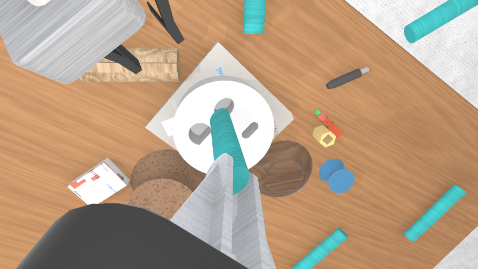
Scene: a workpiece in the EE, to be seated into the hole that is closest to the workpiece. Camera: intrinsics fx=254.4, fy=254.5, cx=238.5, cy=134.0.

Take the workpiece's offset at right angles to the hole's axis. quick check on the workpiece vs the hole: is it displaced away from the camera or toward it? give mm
away from the camera, 4.1 mm

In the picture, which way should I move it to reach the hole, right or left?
right

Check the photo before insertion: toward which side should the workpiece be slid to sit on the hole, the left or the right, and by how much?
The right, 6.2 mm
